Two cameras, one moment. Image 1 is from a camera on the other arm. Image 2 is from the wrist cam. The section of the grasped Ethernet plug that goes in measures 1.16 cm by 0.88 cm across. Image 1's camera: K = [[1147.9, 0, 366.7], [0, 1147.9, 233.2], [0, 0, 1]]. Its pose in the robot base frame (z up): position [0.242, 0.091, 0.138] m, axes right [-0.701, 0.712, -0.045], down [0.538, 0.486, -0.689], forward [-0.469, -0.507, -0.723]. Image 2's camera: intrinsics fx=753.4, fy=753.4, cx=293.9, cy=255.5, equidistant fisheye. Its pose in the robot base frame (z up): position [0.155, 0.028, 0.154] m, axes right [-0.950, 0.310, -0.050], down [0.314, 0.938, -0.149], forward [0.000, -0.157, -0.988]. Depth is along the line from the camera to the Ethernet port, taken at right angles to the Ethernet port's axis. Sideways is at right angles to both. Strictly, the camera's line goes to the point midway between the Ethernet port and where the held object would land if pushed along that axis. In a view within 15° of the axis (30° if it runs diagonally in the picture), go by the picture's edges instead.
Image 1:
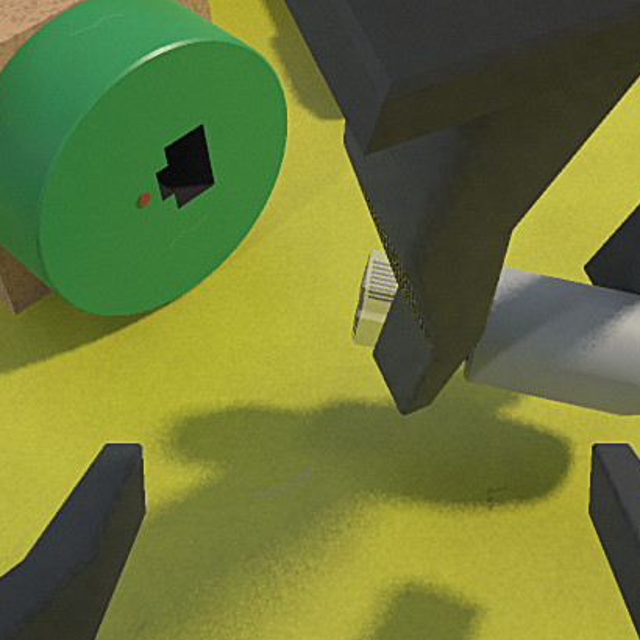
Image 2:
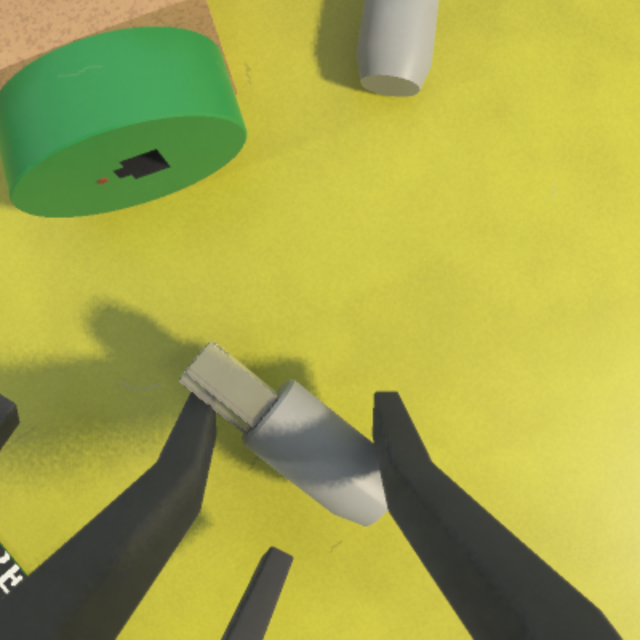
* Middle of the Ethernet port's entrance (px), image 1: (190, 167)
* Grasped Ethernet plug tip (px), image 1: (361, 296)
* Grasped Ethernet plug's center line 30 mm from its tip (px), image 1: (589, 346)
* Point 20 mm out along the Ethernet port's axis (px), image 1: (282, 233)
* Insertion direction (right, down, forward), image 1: [-0.71, -0.49, 0.51]
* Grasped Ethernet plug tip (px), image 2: (198, 355)
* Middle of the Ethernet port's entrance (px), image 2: (145, 164)
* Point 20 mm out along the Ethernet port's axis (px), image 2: (175, 267)
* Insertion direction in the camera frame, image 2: [-0.31, -0.94, 0.16]
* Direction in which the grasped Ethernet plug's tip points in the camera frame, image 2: [-0.77, -0.63, 0.00]
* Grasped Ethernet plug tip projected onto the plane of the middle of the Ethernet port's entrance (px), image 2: (142, 166)
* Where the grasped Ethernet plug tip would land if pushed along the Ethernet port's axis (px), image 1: (187, 170)
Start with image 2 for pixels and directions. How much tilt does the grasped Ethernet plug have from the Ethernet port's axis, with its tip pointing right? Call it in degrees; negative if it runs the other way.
-33
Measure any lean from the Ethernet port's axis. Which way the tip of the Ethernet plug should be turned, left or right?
It should be turned to the right.
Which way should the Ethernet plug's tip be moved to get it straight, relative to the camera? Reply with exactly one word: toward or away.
away
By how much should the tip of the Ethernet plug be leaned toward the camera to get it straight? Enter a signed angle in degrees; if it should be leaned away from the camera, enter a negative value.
-3°
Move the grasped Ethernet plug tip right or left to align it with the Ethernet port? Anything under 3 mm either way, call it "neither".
neither
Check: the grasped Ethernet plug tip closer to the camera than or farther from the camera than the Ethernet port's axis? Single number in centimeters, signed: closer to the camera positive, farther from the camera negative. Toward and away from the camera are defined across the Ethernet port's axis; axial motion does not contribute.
0.0
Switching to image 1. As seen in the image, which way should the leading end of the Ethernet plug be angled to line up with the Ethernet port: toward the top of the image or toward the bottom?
top
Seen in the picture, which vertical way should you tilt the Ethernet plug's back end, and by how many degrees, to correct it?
Down, 23°
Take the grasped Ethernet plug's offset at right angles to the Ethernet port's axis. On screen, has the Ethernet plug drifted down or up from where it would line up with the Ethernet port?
Down
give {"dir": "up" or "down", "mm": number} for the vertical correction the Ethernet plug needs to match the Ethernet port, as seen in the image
{"dir": "up", "mm": 1}
